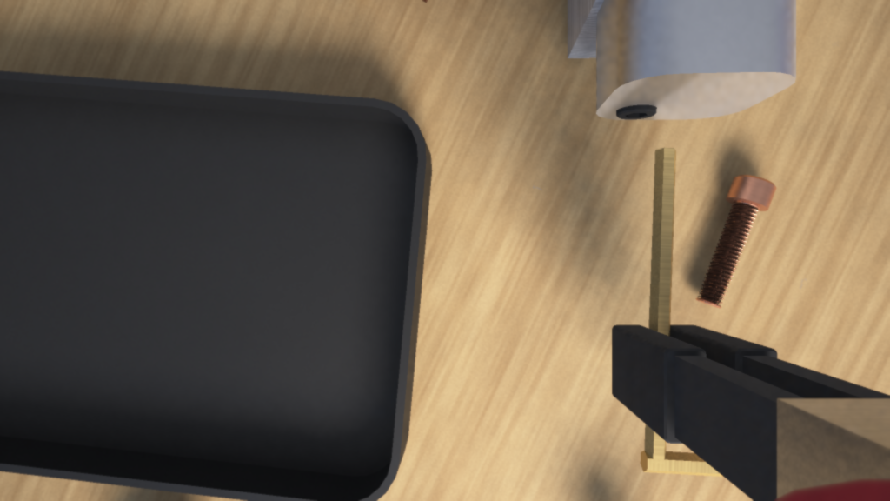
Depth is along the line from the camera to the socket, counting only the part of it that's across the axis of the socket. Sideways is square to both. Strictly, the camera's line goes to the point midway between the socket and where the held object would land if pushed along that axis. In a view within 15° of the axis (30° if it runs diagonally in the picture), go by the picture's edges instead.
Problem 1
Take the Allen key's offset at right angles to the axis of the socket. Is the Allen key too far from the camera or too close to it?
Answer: Too far from the camera, by 5.4 mm.
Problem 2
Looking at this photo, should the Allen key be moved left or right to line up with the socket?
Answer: It should be moved left.
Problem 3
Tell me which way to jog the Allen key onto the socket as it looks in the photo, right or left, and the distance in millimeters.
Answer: Left, 7.5 millimeters
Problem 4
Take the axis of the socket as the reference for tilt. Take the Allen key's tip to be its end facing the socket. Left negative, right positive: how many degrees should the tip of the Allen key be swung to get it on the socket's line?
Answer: -2°
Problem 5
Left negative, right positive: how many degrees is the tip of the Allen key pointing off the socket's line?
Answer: 2°
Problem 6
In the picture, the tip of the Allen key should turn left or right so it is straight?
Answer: left
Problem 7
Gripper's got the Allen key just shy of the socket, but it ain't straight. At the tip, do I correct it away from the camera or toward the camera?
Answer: Toward
